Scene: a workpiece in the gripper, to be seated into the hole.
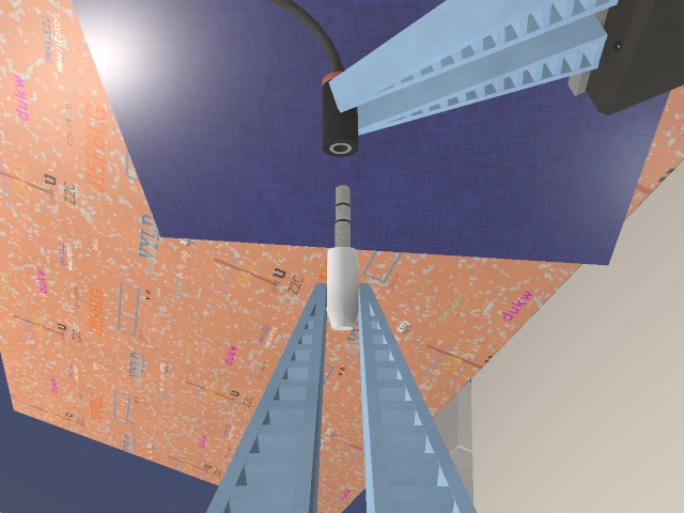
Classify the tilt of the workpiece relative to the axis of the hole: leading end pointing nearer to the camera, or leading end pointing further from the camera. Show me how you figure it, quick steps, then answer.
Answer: If it were straight, the workpiece would be seen about 66° from end-on
It's seen about 62° from end-on
Its rear end leans 66 - 62 = 4° nearer to the camera, so its leading end points further from the camera
Final answer: Further

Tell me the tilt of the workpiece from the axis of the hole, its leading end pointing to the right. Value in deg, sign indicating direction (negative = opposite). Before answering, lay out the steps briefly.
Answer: Leading end at x=342, y=187
50 mm back along its center line: x=342, y=299
If it were straight, that would be at x=345, y=301
The difference has a component of 2.2 px to the left
At about 2.5 px/mm, that's 2.2 / 2.5 = 0.9 mm
Its rear end leans asin(0.9 / 50) = 1° that way, so its leading end points to the right
Final answer: 1

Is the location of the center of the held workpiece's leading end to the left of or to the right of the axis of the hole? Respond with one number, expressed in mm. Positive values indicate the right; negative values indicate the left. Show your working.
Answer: Leading end at x=342, y=187, hole at x=340, y=148
Gap along the axis ≈ 19.6 mm
Pushed straight in, it lands at x=342, y=146
Its miss has a component of 1.5 px to the right
Scale that way ≈ 2.24 px/mm
Offset = 1.5 / 2.24 = 0.7 mm
Final answer: 0.7
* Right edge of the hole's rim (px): x=348, y=148
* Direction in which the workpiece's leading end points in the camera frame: [0.00, -0.94, 0.34]
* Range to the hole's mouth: 21.3 cm
